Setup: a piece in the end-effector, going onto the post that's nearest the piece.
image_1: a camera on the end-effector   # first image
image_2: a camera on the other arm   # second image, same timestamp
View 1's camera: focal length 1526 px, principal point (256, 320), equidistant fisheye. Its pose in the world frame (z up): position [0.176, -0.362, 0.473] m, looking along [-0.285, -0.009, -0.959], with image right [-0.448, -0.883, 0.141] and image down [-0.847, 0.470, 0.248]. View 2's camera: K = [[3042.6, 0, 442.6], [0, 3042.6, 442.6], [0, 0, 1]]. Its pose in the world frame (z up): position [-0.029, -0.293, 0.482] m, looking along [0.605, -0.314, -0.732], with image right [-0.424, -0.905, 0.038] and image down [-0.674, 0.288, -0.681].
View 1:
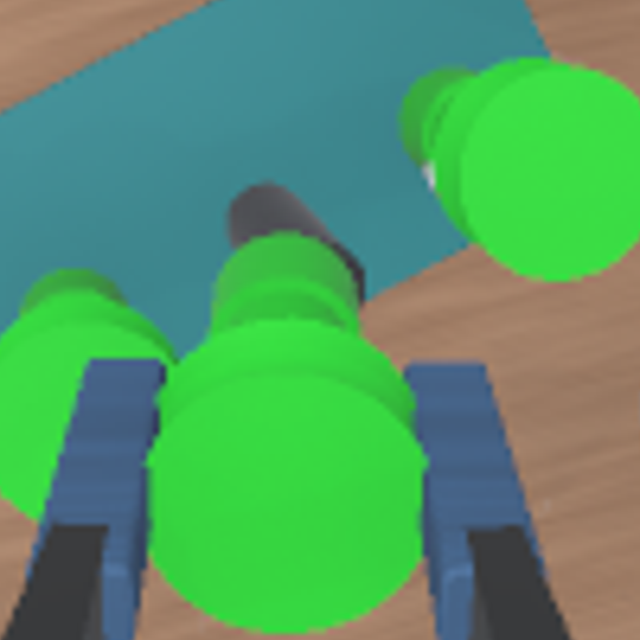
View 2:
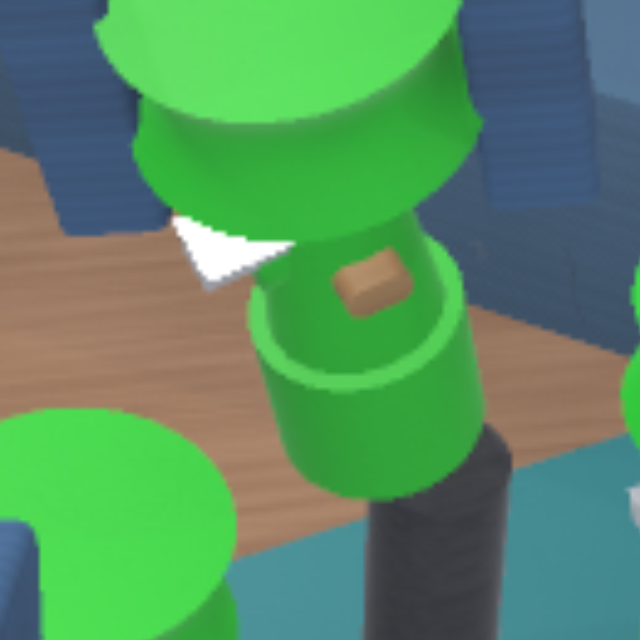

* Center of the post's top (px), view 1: (320, 292)
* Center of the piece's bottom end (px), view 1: (284, 300)
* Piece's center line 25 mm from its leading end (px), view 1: (285, 388)
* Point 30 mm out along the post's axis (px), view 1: (373, 360)
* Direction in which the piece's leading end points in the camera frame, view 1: [0.02, -0.37, 0.93]
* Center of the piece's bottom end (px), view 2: (382, 417)
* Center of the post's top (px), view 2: (440, 448)
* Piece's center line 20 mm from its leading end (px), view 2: (345, 263)
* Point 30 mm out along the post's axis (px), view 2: (455, 178)
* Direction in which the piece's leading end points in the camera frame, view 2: [0.12, 0.58, 0.80]
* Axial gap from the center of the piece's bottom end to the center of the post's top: 3 mm
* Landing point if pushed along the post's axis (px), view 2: (381, 446)
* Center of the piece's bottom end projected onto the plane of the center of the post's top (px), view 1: (280, 294)
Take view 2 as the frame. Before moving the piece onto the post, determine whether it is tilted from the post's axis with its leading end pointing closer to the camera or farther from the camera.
Farther
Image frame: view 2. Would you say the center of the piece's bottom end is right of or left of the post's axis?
Left
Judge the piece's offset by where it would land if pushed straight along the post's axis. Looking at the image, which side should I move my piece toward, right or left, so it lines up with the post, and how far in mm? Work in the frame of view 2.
Right, 5 mm
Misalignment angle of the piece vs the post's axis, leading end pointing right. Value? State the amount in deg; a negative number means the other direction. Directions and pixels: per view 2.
9
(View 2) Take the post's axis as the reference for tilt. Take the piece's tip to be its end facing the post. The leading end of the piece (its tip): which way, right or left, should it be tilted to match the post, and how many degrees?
Left, 9°
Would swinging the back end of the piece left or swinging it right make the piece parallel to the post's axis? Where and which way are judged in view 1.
Right
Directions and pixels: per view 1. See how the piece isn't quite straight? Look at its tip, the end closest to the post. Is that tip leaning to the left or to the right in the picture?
Right
